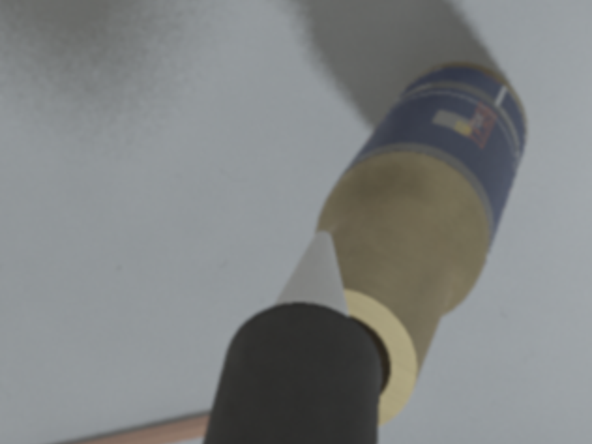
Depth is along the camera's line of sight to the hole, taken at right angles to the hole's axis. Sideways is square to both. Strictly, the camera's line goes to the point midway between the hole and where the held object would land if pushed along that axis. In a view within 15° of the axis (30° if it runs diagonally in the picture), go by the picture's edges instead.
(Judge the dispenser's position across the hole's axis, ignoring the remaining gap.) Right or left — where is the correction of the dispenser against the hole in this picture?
Right
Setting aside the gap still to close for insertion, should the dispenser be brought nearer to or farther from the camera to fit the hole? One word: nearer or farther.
farther
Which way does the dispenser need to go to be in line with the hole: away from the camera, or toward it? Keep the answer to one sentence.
It needs to go away from the camera.
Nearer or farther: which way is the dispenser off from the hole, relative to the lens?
Nearer
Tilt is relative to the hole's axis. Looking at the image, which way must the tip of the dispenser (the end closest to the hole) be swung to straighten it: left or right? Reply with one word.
right
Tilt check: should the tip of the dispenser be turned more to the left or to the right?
right
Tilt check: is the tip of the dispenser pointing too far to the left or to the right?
left
